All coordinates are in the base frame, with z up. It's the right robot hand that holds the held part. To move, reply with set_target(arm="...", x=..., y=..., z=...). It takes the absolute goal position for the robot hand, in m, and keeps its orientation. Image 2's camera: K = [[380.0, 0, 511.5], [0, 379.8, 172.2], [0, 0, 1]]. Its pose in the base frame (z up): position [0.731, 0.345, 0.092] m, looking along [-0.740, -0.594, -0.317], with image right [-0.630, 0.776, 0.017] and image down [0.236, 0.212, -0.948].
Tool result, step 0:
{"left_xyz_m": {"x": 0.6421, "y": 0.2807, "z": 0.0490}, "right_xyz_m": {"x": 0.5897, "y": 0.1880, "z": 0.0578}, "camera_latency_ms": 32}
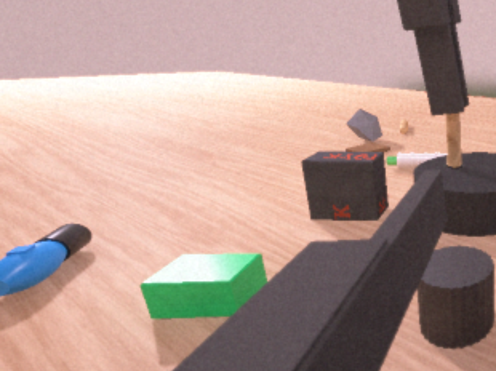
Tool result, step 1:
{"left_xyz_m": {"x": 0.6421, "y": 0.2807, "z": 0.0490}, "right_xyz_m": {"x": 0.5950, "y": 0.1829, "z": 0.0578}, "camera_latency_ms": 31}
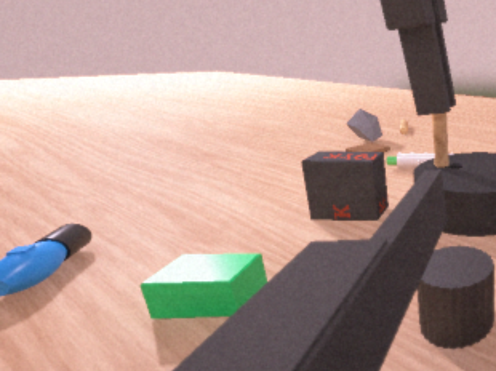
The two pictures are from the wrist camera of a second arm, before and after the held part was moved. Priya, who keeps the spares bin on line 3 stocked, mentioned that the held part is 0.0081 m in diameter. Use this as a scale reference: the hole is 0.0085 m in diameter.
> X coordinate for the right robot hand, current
0.5950 m
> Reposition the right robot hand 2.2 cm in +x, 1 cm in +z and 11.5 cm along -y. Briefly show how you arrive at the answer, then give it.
Now at {"x": 0.5950, "y": 0.1829, "z": 0.0578}
Move by {"x": 0.0220, "y": -0.1150, "z": 0.0100}
x: 0.5950 + 0.0220 = 0.6170
y: 0.1829 - 0.1150 = 0.0679
z: 0.0578 + 0.0100 = 0.0678
So: set_target(arm="right", x=0.6170, y=0.0679, z=0.0678)
